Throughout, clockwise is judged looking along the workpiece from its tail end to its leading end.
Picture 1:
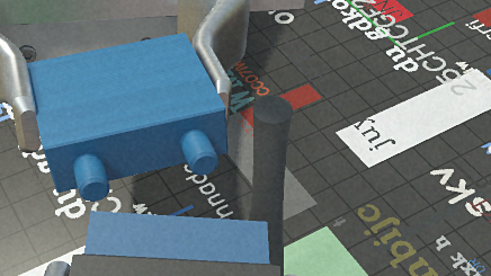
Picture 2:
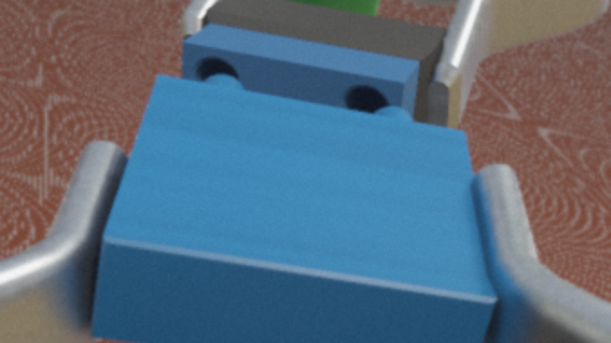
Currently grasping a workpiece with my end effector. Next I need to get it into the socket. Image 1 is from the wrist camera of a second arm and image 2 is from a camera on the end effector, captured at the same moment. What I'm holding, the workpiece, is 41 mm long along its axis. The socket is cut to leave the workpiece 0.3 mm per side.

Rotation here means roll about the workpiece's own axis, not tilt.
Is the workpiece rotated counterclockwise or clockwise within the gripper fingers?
clockwise

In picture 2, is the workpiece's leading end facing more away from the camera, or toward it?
away

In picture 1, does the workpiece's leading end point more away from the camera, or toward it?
toward

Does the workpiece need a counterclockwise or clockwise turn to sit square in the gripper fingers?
counterclockwise
